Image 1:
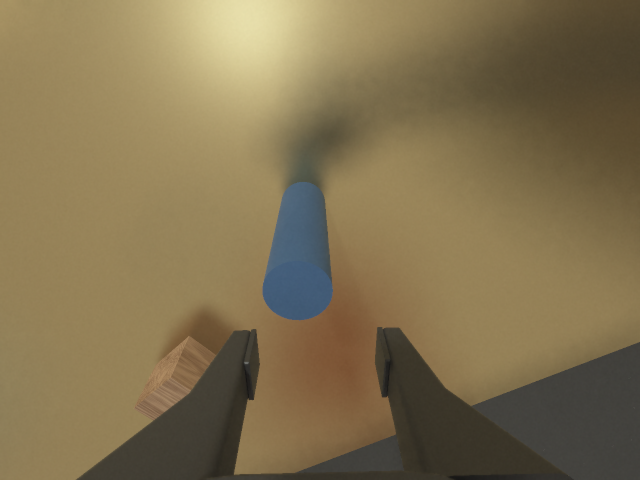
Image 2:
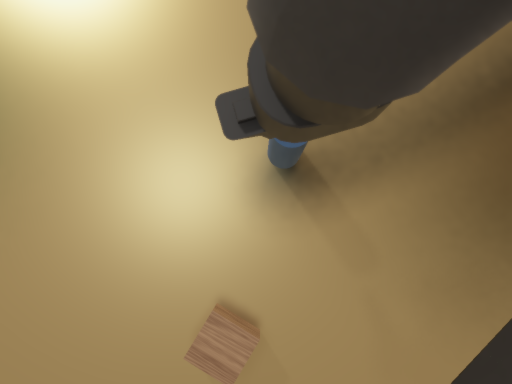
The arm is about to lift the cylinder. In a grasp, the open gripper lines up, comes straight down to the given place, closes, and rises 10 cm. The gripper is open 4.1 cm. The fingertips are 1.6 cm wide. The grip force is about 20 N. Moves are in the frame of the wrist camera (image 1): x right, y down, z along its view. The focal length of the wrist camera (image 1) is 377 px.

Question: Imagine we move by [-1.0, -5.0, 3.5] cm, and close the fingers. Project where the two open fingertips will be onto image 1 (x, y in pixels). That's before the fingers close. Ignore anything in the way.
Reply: [249, 211] and [342, 209]

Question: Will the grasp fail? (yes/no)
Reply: yes

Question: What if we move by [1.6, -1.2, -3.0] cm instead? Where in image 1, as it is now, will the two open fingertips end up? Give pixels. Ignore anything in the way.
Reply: [301, 332] and [452, 329]

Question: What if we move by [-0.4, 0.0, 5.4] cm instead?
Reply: [267, 315] and [350, 314]
